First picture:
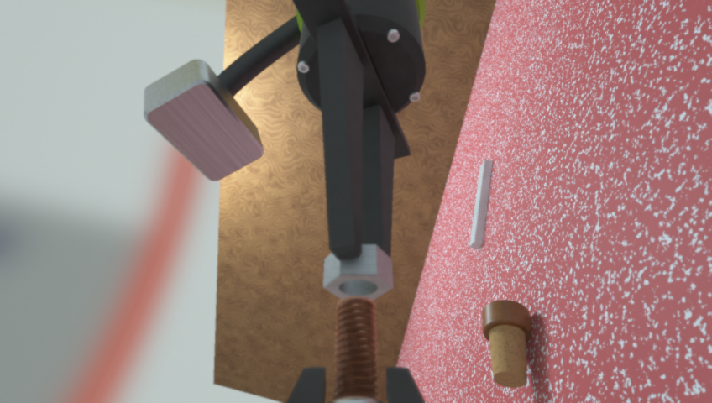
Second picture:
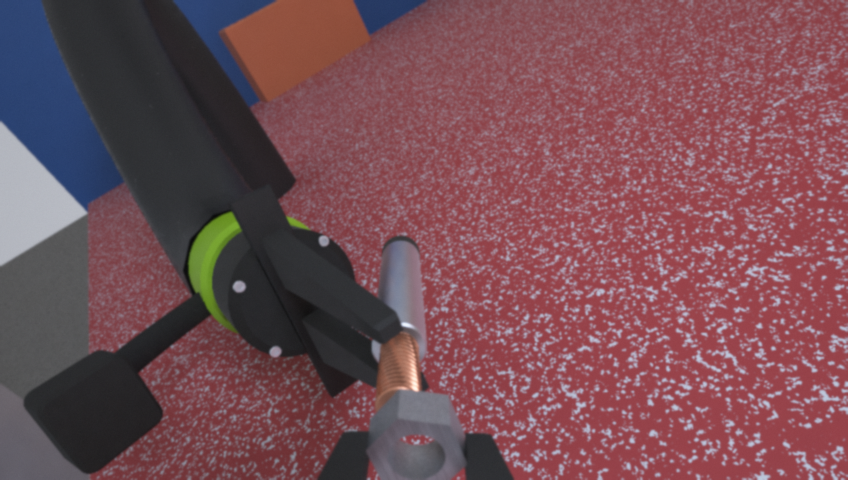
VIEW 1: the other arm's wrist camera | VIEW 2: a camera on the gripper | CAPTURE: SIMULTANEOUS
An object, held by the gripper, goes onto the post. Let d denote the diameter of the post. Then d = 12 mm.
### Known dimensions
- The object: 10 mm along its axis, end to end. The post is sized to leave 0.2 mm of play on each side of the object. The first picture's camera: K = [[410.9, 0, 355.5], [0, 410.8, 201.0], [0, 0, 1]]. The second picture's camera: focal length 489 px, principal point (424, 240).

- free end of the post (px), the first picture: (356, 304)
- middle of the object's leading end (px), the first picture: (358, 288)
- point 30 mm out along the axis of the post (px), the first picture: (356, 221)
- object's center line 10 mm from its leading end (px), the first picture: (358, 259)
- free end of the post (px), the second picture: (398, 407)
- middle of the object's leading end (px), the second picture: (417, 424)
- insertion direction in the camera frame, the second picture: [-0.04, -0.33, 0.94]
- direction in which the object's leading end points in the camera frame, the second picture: [0.00, -0.35, 0.94]
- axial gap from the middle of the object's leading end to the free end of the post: 7.4 mm
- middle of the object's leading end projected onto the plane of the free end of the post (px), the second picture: (416, 403)
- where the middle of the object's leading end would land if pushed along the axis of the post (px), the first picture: (358, 310)
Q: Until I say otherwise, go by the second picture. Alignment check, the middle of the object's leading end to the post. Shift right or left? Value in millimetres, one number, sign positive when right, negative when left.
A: -4.5
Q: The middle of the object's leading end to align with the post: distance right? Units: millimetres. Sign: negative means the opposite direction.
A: -4.5
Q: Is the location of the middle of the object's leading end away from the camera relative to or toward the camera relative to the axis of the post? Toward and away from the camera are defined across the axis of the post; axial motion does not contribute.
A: toward
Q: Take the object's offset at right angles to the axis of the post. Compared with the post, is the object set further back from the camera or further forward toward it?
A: Further forward
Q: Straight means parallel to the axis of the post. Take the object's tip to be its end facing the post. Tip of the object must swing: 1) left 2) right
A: 1
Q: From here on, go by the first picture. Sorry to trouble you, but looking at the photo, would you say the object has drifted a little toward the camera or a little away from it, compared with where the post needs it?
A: away
